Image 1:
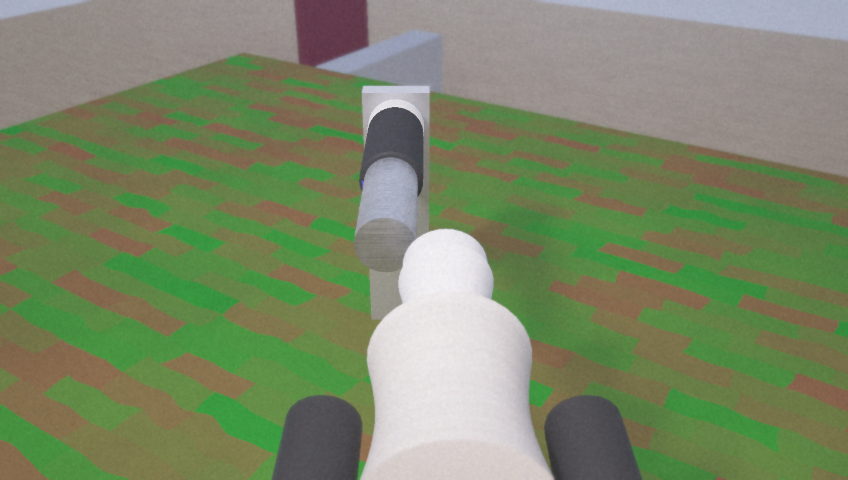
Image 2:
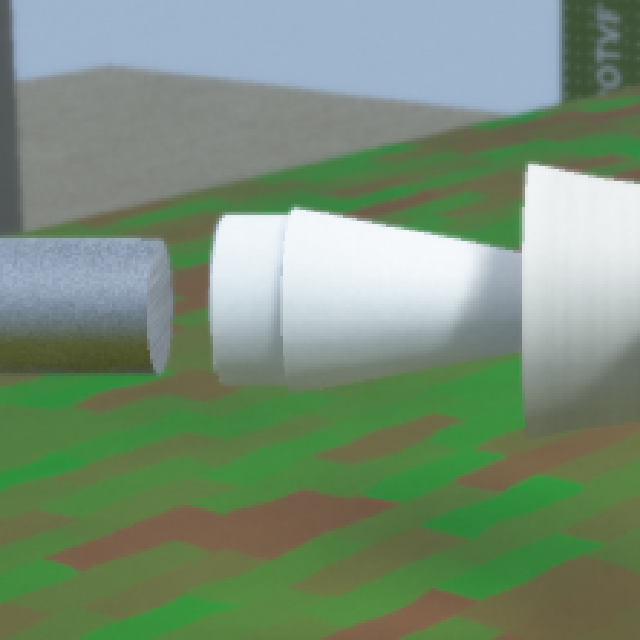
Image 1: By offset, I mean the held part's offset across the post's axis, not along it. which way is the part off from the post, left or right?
right

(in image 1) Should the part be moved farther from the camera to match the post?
No

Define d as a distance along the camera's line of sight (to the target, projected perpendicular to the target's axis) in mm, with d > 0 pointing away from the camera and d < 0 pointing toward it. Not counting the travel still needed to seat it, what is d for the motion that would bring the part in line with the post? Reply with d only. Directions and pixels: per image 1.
-2

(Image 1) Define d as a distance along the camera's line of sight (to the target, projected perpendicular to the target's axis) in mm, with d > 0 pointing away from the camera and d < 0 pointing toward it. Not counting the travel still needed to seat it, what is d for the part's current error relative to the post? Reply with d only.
2
